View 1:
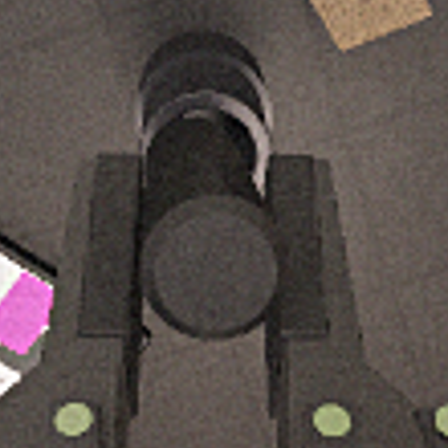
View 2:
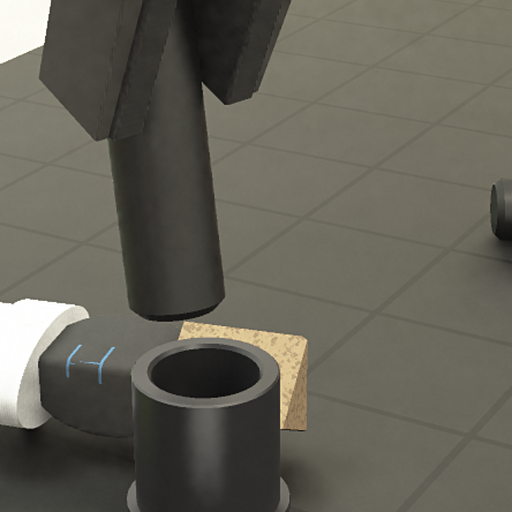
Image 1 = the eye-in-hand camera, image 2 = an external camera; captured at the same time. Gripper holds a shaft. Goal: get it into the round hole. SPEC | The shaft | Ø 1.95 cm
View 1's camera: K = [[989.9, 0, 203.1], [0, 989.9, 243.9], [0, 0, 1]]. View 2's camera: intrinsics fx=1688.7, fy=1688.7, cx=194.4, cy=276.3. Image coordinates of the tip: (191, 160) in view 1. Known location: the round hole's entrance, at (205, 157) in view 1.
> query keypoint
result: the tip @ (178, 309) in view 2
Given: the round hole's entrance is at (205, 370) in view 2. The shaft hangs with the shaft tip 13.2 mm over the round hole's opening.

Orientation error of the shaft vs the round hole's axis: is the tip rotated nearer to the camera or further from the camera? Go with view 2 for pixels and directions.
nearer
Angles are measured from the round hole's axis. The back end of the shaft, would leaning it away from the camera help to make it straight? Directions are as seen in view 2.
No
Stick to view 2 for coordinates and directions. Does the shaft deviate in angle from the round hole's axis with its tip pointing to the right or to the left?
right
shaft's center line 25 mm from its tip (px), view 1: (195, 182)
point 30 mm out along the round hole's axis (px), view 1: (208, 209)
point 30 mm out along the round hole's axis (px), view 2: (202, 234)
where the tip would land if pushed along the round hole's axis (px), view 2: (179, 368)
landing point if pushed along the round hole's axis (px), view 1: (190, 140)
